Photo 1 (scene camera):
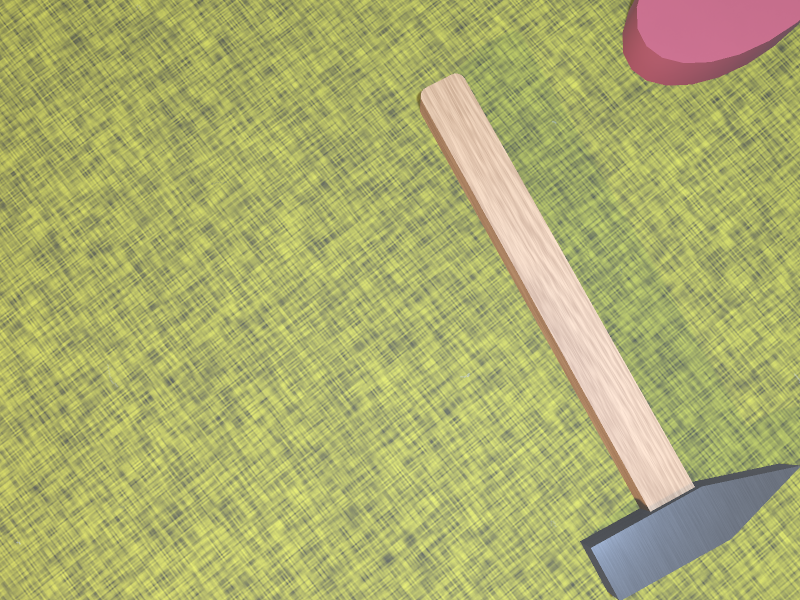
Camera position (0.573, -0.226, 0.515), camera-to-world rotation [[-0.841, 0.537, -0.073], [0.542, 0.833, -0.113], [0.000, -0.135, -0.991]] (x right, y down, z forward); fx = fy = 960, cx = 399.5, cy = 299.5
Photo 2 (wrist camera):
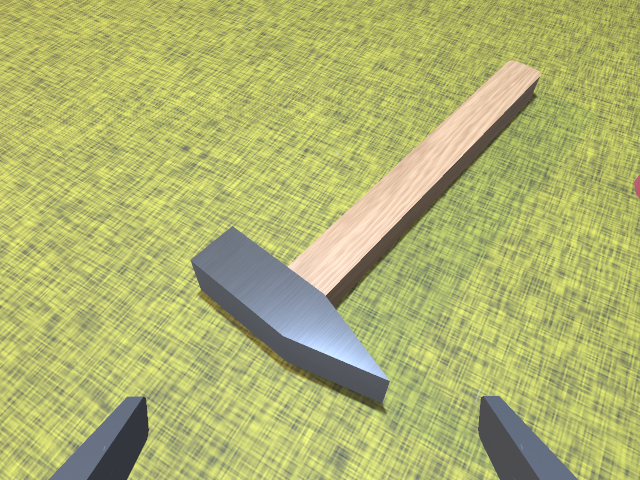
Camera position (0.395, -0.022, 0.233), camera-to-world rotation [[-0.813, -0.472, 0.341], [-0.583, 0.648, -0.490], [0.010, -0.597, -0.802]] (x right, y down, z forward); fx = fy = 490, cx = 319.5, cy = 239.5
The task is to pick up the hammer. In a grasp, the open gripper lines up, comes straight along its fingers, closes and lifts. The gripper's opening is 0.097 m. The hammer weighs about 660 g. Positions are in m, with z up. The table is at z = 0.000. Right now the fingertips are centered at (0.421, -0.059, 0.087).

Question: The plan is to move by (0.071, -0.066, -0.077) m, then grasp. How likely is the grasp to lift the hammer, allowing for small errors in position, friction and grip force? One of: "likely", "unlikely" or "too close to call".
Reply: too close to call

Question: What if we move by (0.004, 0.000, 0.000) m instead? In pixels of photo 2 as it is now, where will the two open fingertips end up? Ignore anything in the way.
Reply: (138, 406) and (467, 406)

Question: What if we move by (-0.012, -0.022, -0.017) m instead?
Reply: (236, 398) and (527, 398)

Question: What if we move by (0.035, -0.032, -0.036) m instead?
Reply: (170, 327) and (408, 327)

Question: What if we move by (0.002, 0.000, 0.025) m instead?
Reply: (116, 380) and (500, 379)
